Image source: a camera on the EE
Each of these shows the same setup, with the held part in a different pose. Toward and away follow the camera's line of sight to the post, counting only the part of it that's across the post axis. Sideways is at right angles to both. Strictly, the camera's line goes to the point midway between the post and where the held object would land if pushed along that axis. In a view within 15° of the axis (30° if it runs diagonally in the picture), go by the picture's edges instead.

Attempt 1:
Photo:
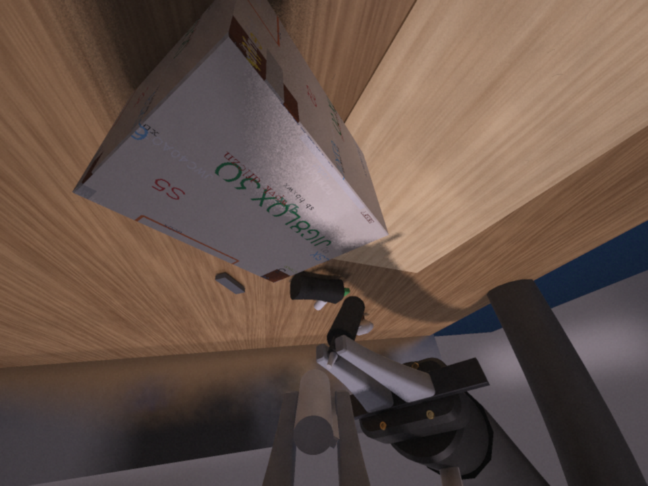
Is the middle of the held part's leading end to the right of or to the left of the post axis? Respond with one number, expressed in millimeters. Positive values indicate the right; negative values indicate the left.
-2.9
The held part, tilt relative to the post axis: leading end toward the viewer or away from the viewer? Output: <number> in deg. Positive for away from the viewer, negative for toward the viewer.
17.5
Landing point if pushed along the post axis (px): [323, 364]

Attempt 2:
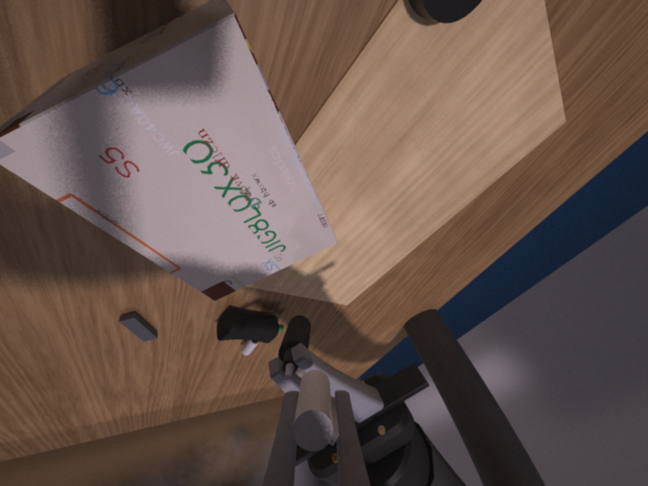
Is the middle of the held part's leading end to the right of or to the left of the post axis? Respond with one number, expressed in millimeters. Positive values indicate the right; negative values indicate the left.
12.8
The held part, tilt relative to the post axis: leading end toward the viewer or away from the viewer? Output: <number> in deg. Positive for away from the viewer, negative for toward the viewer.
3.3
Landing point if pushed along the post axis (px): [315, 383]

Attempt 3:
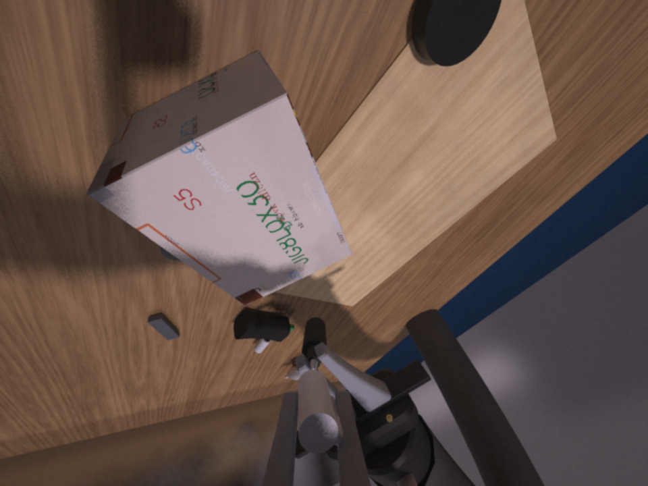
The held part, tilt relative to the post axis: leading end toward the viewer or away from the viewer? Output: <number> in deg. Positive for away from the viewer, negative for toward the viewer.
1.7
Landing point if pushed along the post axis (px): [313, 359]

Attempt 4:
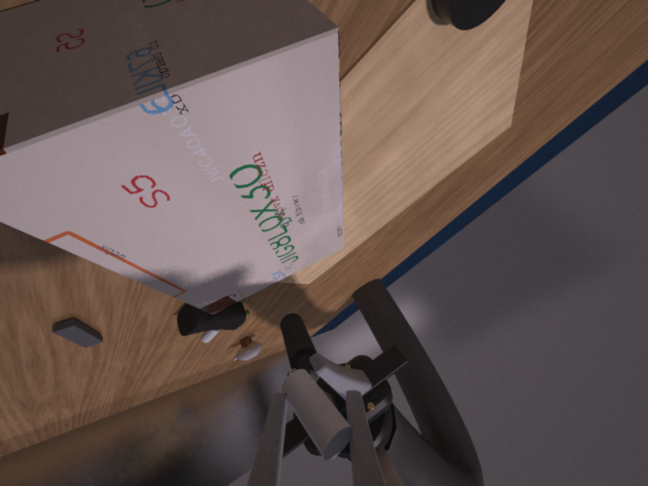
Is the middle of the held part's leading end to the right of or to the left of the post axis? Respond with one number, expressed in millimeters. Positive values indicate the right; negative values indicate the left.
-7.4
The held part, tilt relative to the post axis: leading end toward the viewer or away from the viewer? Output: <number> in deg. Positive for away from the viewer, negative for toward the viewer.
-17.1
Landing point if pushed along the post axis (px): [293, 377]

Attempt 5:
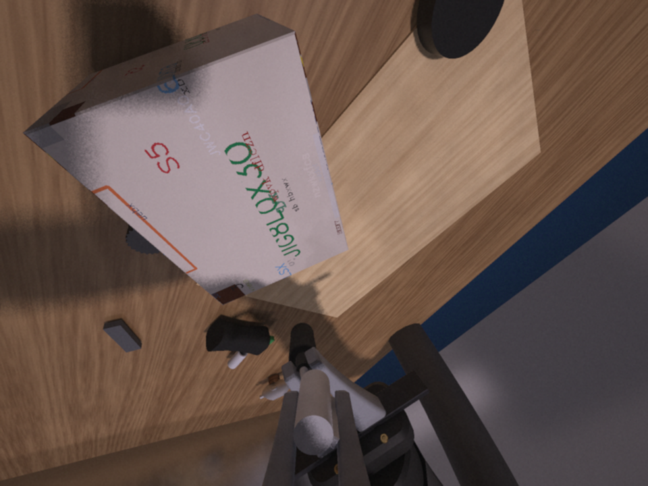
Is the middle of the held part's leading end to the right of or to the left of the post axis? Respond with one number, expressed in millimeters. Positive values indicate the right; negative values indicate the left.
4.7
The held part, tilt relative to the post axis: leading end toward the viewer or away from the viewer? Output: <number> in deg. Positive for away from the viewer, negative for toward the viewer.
-3.3
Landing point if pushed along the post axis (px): [314, 381]

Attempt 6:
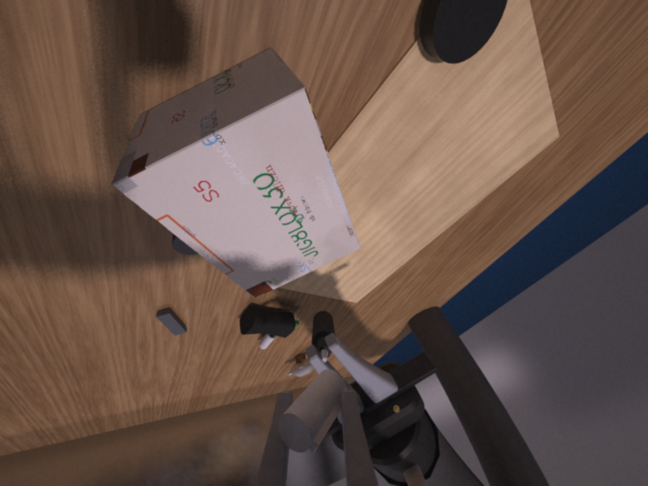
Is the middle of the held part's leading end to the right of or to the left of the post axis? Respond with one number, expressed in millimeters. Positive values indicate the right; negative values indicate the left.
2.7
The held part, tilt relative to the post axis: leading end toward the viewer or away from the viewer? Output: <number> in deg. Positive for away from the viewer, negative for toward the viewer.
-1.2
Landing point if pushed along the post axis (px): [329, 355]

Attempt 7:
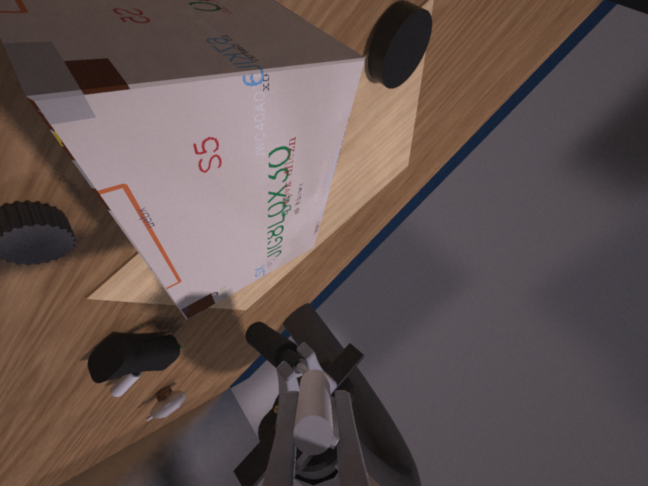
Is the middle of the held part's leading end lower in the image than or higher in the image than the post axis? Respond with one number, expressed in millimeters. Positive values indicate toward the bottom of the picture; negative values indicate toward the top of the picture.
1.9
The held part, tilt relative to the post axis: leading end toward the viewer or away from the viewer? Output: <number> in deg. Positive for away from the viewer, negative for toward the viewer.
26.1
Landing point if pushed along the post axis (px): [304, 374]

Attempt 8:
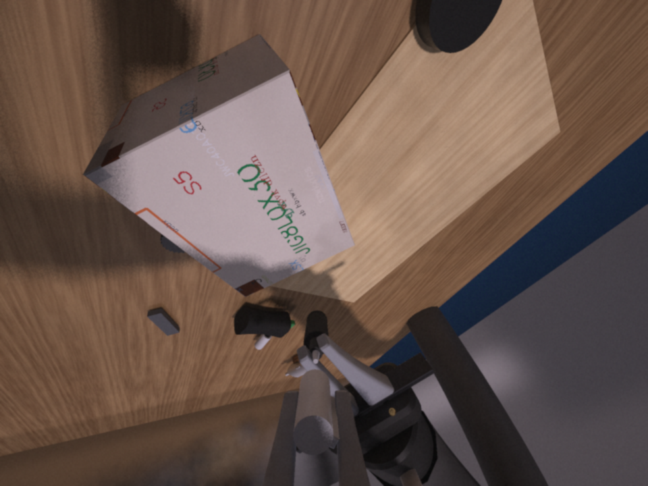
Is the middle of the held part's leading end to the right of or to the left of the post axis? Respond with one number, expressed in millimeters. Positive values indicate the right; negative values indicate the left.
0.0
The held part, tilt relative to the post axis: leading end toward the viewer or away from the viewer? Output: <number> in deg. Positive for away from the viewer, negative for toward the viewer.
0.0
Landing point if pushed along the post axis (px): [315, 361]
